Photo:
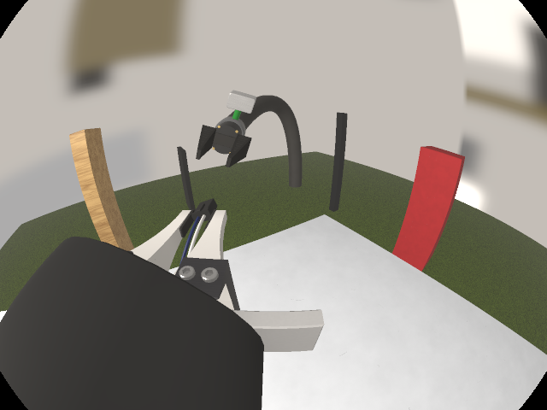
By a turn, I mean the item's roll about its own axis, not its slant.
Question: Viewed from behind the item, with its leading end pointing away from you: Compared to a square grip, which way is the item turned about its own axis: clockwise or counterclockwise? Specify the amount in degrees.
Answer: 18° counterclockwise
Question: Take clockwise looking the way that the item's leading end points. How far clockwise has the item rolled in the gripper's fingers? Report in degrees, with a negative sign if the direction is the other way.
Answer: -18
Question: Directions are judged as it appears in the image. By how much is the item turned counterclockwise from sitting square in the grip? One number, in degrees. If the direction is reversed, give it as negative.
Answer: 18
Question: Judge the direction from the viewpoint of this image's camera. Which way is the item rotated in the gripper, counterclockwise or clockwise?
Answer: Counterclockwise
